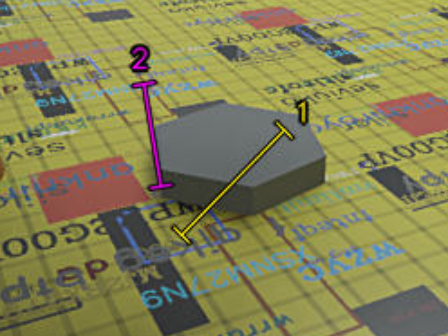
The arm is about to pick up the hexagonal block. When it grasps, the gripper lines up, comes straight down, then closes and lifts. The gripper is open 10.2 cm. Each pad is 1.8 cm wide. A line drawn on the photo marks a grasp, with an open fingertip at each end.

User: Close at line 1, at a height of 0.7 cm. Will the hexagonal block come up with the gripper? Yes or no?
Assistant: No
